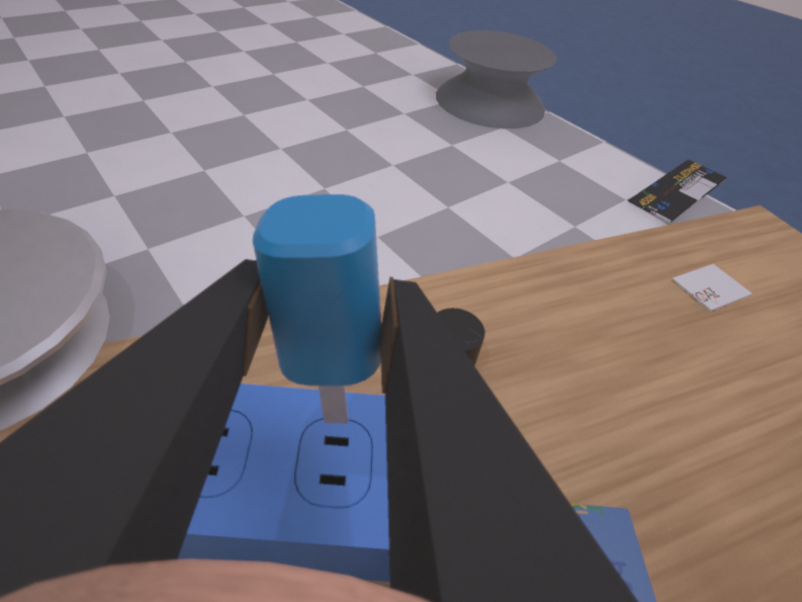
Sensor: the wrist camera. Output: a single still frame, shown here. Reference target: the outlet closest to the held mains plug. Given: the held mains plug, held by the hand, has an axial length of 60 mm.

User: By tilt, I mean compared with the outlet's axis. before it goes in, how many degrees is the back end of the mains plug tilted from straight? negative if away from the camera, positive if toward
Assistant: -6°
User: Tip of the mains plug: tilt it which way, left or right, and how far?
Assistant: 8° to the left
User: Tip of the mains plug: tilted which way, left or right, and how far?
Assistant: 8° to the right
